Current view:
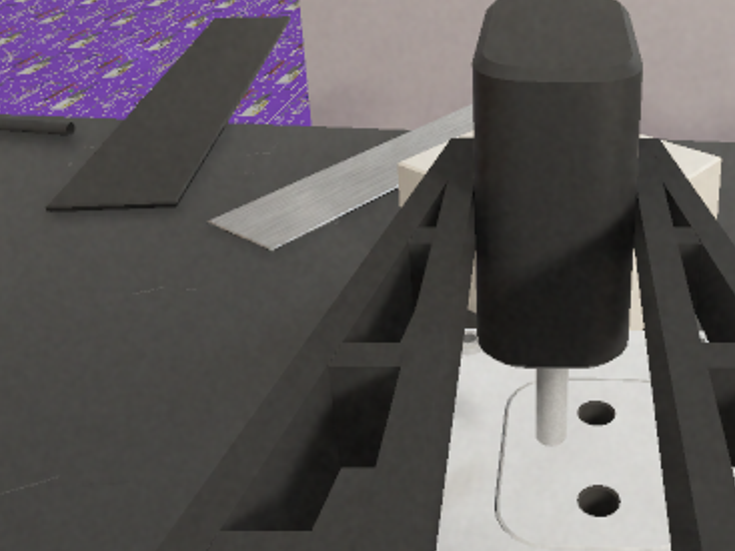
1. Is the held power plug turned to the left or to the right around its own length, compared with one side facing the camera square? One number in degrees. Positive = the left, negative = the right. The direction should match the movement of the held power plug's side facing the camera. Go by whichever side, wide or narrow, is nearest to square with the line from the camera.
0
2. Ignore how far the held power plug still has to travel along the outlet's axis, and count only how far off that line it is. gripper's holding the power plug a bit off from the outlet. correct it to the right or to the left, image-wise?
to the right
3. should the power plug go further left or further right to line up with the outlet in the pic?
further right
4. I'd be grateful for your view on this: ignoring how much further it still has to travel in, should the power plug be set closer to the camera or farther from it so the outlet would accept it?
closer
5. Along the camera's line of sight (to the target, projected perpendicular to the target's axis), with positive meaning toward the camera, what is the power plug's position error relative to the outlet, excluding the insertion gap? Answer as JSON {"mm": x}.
{"mm": -0.9}
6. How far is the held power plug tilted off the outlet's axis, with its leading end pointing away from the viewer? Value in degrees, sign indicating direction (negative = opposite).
0
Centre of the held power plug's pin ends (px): (551, 394)
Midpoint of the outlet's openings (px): (597, 454)
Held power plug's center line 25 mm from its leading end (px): (554, 247)
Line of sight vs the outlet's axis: 49°
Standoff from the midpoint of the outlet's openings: 10.1 mm
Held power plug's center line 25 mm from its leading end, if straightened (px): (551, 247)
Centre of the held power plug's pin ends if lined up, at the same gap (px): (599, 399)
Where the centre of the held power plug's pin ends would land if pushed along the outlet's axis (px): (551, 448)
